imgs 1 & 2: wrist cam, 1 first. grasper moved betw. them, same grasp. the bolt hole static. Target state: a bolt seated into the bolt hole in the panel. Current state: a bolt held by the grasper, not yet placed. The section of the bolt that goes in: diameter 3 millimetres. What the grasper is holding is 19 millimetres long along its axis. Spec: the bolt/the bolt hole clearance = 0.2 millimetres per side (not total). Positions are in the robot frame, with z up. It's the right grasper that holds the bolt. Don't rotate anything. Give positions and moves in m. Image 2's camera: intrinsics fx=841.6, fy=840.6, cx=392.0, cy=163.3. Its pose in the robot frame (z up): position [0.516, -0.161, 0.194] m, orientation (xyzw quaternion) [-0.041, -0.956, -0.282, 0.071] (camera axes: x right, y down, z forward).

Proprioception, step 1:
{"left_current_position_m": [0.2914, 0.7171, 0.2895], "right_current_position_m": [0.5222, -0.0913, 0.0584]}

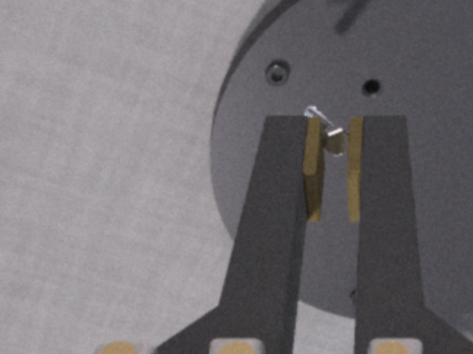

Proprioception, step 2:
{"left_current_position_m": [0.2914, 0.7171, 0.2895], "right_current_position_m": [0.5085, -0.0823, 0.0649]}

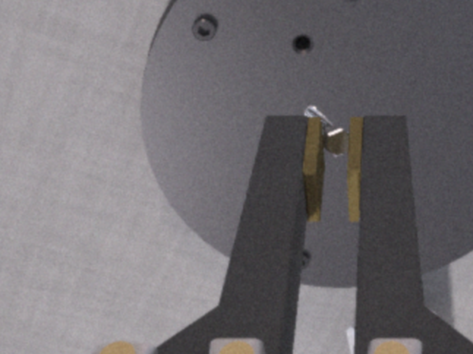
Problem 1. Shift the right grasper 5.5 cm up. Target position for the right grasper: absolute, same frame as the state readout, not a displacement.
[0.5085, -0.0823, 0.1199]
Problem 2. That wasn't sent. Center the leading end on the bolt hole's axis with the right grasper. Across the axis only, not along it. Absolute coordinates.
[0.5082, -0.0870, 0.0649]
